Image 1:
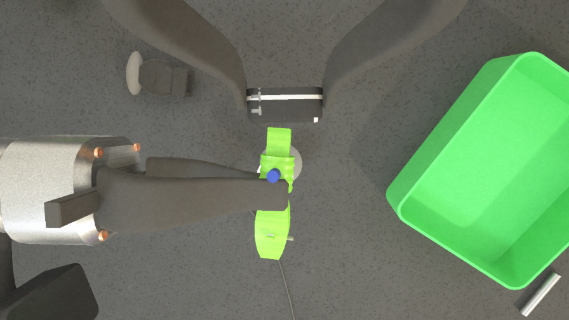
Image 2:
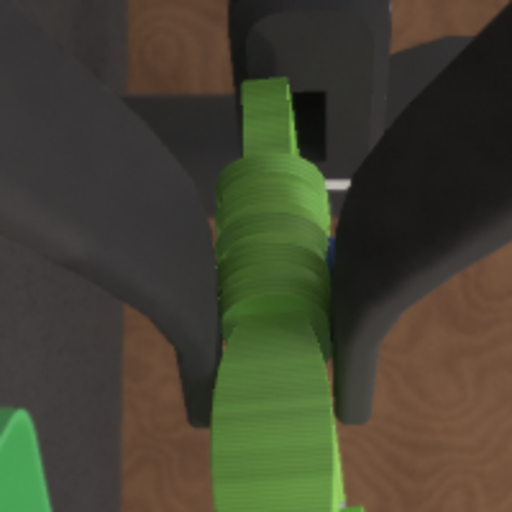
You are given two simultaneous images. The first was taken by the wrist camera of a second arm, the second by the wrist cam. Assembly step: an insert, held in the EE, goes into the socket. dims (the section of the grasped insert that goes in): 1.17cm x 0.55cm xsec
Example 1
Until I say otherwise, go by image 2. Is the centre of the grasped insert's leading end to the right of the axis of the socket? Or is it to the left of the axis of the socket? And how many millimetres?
left, 3.6 mm
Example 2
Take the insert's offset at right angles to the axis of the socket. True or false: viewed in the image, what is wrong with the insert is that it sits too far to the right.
False
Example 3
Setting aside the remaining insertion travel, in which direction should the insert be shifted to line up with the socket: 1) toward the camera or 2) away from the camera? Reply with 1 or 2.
2
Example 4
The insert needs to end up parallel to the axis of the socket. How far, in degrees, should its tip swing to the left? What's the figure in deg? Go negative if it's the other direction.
-1
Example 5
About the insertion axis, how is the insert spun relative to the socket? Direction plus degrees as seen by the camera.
CCW 4°
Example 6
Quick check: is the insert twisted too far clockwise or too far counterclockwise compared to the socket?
counterclockwise
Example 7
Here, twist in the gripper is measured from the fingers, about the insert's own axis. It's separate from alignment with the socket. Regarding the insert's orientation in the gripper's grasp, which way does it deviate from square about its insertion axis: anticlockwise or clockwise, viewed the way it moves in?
Anticlockwise
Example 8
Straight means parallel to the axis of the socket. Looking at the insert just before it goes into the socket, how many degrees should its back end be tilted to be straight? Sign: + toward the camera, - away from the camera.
-5°
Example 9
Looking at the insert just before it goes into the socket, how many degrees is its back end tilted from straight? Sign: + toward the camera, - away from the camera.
+5°
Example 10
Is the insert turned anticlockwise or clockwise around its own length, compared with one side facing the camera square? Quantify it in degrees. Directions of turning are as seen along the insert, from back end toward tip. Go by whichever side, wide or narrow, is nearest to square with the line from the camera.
anticlockwise, 6°
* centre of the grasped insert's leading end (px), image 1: (279, 127)
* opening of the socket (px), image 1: (291, 122)
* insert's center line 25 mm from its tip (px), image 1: (276, 175)
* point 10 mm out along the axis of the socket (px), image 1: (291, 142)
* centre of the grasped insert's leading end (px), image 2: (270, 114)
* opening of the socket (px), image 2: (299, 128)
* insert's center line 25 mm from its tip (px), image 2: (275, 283)
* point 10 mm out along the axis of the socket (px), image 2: (300, 195)
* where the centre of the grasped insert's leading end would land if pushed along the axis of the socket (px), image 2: (270, 95)
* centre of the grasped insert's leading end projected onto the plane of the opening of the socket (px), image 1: (279, 122)
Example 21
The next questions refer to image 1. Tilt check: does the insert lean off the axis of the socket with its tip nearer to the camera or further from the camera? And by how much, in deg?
further, 1°
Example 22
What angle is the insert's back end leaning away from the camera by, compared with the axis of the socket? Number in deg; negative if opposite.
-1
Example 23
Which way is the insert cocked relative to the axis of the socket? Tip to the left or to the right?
right
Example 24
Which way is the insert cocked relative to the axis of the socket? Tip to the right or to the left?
right
